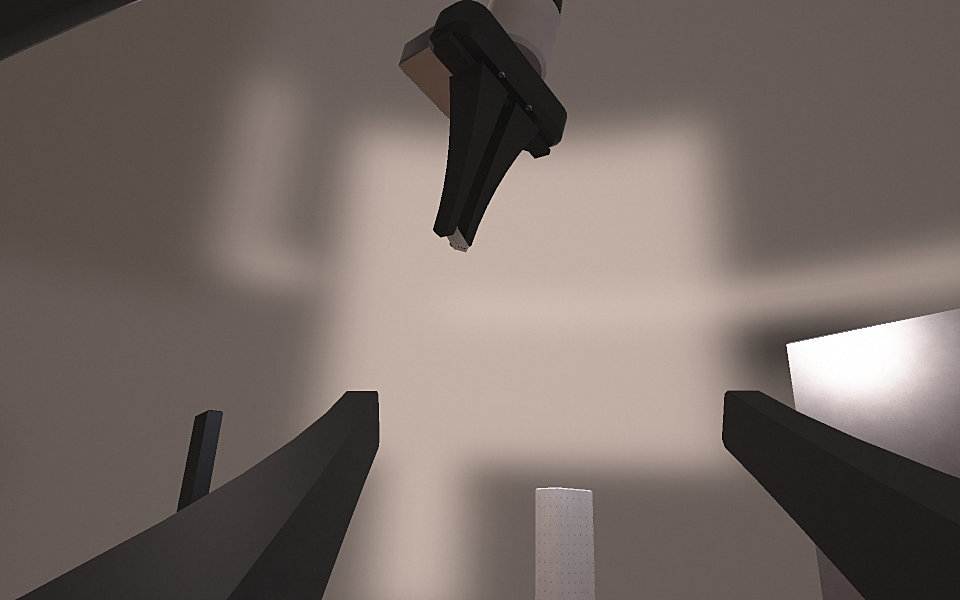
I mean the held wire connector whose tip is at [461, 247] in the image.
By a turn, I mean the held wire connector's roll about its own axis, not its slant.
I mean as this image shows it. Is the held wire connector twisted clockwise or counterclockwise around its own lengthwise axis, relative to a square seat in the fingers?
counterclockwise
